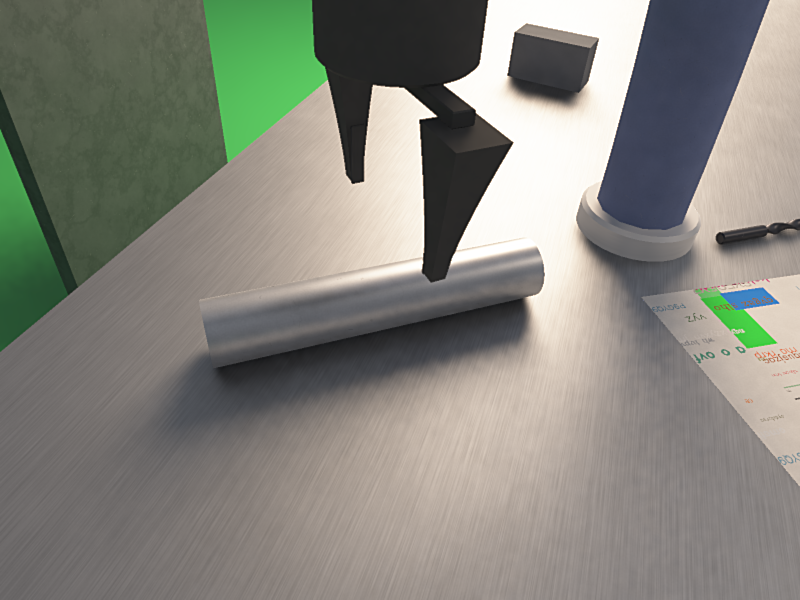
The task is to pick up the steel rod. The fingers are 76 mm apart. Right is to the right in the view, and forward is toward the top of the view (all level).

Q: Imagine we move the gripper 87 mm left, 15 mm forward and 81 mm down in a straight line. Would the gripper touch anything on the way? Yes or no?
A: No
